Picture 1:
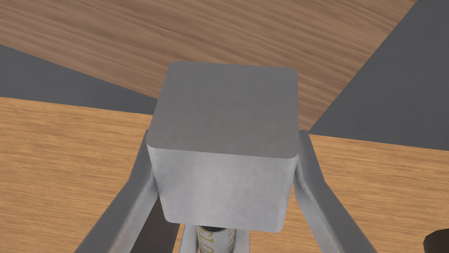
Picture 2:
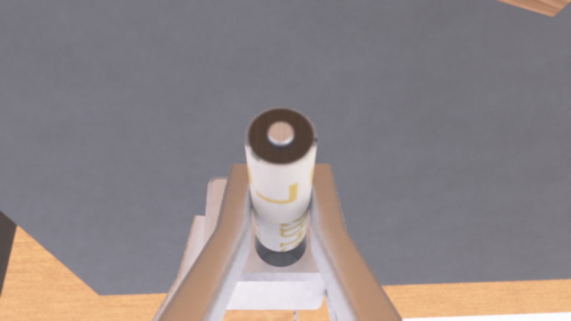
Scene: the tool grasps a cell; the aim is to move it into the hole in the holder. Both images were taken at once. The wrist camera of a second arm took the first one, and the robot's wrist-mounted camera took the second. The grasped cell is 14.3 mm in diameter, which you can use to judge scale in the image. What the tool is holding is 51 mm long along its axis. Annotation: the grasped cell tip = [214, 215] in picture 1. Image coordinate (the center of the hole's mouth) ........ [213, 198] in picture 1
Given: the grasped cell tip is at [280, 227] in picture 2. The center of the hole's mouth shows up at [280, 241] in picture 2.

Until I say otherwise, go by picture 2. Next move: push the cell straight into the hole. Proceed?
Yes. It's lined up and straight, so guide it straight in.
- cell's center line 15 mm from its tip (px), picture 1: [215, 234]
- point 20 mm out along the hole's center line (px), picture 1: [215, 226]
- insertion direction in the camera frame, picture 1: [-0.01, -0.67, -0.74]
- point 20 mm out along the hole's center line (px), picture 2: [280, 216]
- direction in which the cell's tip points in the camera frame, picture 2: [-0.01, 0.48, 0.88]
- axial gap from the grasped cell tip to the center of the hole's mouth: 11.6 mm
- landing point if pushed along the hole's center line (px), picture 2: [280, 241]
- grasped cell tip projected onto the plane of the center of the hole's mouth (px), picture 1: [213, 198]
